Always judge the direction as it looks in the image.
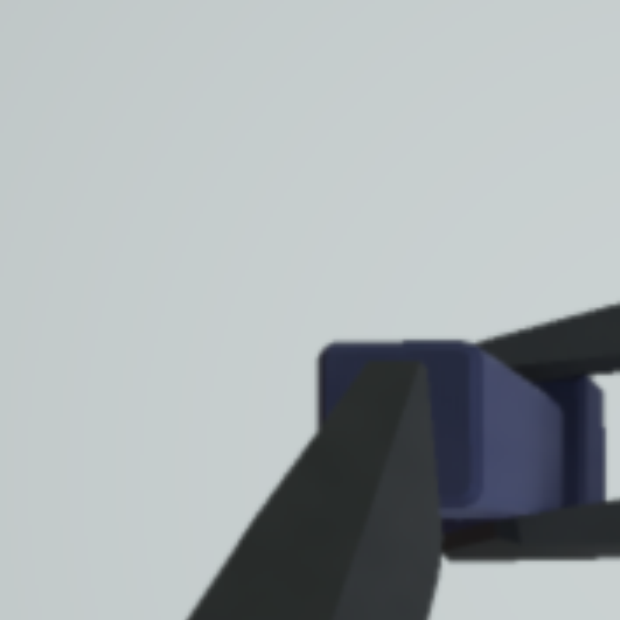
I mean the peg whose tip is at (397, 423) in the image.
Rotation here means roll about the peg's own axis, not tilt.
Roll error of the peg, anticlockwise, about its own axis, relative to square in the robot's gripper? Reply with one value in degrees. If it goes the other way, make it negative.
-11
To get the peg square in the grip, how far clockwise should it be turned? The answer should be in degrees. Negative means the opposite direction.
-11
